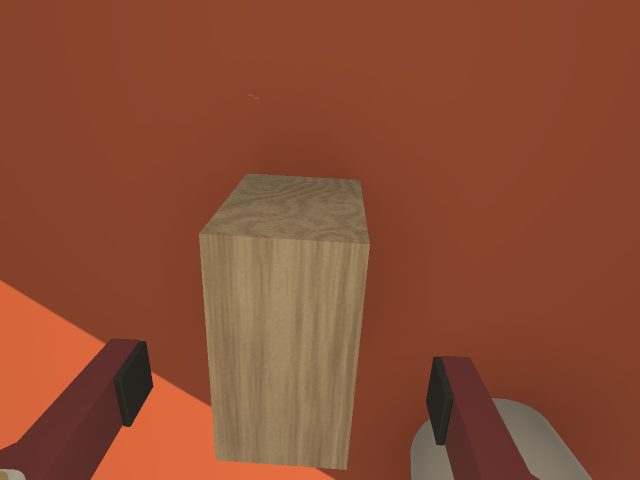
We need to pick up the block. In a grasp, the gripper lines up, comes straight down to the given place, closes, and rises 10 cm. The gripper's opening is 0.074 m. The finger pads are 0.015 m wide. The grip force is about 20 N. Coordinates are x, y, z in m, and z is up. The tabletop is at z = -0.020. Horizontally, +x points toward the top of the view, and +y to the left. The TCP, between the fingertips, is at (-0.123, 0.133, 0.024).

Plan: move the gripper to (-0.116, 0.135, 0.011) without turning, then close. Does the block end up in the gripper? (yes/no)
yes
